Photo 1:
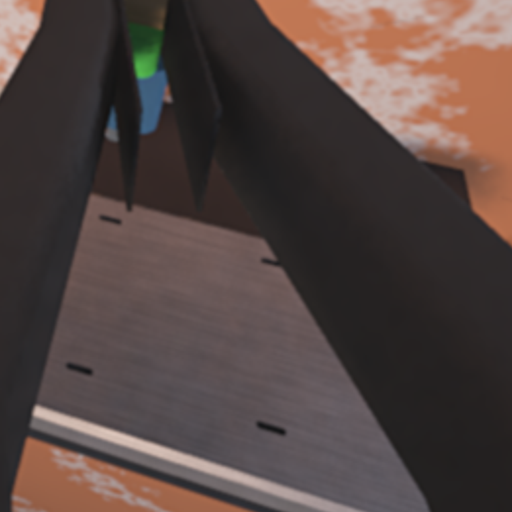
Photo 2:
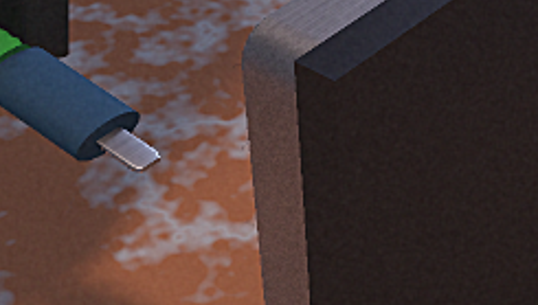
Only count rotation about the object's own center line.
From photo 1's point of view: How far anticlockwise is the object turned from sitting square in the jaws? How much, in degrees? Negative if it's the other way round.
-16
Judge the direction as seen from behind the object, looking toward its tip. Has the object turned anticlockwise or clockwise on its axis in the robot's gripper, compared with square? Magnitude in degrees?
16 degrees clockwise
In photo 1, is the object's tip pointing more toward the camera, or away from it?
Away
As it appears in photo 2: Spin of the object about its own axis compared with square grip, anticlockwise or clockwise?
Anticlockwise
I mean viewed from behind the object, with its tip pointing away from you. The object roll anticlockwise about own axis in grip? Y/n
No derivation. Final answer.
No
